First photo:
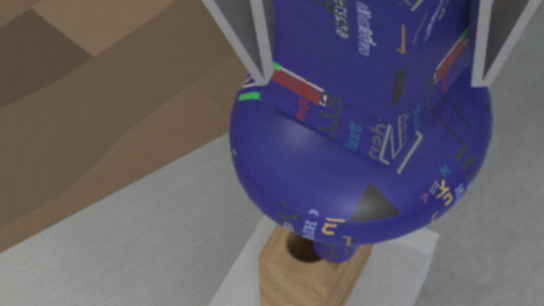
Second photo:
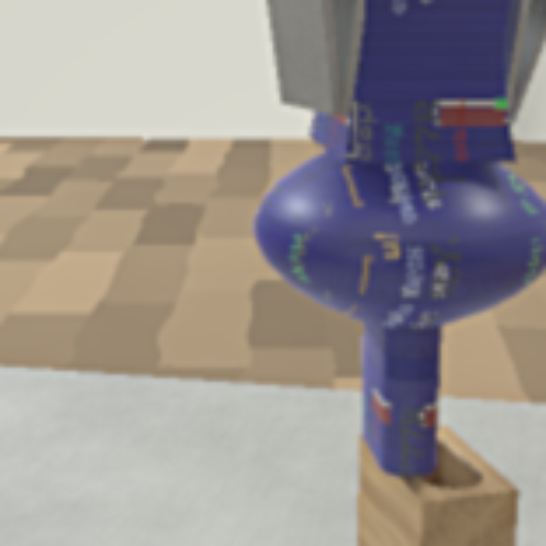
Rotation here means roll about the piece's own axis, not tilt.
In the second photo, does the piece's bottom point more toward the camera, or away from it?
Away
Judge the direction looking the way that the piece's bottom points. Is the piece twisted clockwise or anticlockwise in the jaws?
Clockwise
